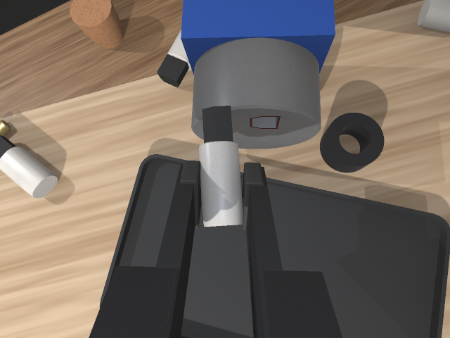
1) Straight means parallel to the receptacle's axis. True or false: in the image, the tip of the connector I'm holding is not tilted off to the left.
False

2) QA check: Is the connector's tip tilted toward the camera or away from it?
The tip is tilted 3° toward the camera.

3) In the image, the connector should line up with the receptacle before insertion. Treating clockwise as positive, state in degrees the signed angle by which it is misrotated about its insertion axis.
+5°

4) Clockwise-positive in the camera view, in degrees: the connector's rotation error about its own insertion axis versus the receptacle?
5°

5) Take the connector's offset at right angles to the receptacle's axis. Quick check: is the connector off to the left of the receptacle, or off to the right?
It's off to the left.

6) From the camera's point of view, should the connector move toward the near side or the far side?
Toward the far side.

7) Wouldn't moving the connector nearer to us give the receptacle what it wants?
No

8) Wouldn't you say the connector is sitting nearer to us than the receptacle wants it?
Yes
